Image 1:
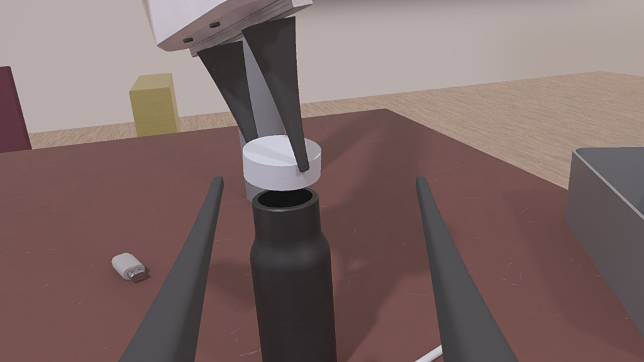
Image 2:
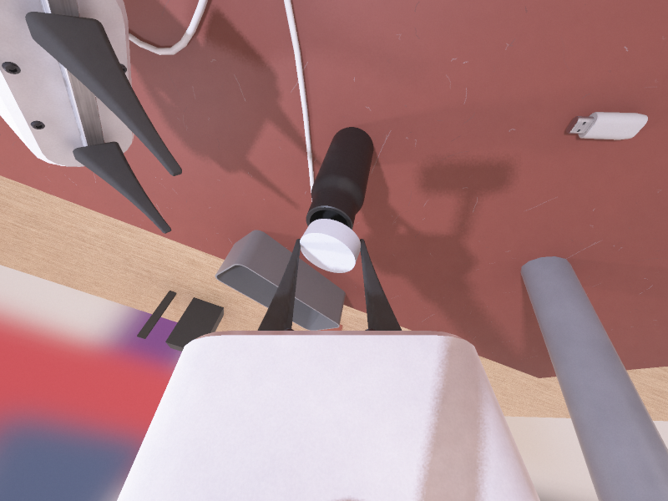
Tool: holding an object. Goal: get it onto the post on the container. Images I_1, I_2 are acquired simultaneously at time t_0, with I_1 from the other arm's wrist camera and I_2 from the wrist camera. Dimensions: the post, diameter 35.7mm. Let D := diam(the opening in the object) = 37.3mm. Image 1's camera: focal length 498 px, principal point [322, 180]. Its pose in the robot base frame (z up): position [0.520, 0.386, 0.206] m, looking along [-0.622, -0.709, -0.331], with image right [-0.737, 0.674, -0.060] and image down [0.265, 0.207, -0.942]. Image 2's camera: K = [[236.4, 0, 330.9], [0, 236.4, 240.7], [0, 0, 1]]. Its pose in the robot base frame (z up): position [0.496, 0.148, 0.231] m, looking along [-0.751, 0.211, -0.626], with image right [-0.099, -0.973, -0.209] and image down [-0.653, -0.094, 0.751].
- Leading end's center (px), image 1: [282, 173]
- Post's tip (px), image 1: [285, 197]
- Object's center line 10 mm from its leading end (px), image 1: [282, 156]
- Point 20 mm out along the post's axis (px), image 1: [281, 161]
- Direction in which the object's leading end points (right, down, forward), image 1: [-0.03, 0.89, 0.45]
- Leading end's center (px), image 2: [333, 240]
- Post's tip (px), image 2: [328, 224]
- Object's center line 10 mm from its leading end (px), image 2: [328, 250]
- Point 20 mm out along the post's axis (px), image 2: [322, 245]
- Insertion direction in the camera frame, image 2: [0.21, -0.75, 0.63]
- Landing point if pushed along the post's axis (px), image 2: [336, 228]
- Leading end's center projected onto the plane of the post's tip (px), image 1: [284, 192]
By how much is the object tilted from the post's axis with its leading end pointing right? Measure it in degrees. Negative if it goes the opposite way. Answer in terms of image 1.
-4
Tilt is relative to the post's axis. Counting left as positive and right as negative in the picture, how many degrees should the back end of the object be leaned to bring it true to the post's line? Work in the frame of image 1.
4°
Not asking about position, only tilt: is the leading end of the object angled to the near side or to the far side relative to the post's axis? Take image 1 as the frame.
Far side
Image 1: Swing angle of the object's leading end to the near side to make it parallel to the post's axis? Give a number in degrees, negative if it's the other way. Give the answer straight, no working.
8
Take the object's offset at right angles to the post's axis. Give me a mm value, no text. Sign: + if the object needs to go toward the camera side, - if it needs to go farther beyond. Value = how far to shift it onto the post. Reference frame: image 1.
6.7
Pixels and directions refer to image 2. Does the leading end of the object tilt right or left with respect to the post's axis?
Right
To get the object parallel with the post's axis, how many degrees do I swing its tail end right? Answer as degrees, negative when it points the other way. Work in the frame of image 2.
9
